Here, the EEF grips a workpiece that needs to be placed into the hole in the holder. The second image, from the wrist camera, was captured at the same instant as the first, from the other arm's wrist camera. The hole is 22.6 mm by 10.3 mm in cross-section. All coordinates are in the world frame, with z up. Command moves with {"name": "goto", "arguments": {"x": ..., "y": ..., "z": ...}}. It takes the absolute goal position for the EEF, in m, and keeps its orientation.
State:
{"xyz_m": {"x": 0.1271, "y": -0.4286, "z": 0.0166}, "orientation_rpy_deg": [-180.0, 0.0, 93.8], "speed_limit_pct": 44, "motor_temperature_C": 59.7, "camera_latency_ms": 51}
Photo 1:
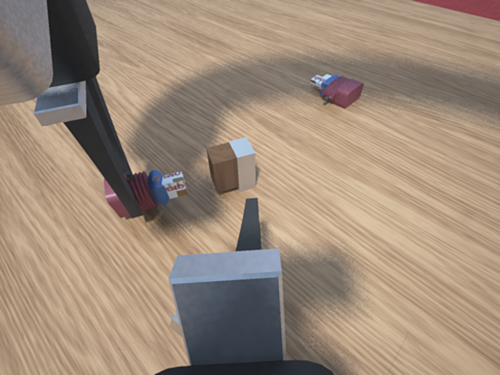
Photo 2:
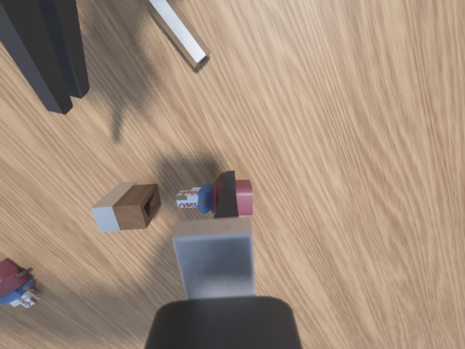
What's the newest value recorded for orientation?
[-180.0, 0.0, 93.8]
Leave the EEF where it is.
{"name": "goto", "arguments": {"x": 0.1271, "y": -0.4286, "z": 0.0166}}
